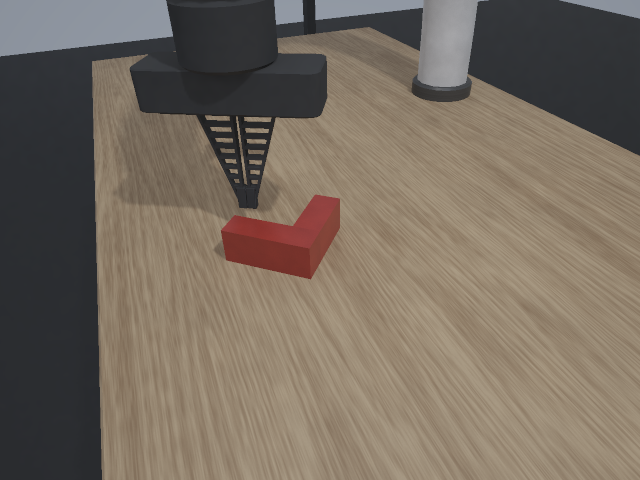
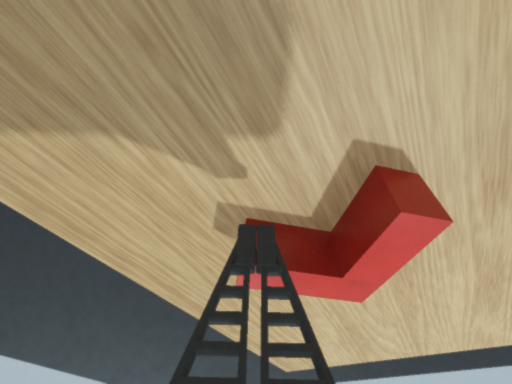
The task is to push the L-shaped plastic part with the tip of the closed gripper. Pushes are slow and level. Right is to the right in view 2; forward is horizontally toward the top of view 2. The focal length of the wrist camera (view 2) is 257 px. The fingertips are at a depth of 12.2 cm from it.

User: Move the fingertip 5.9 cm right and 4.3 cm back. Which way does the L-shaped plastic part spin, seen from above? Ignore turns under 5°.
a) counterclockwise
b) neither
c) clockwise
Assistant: b
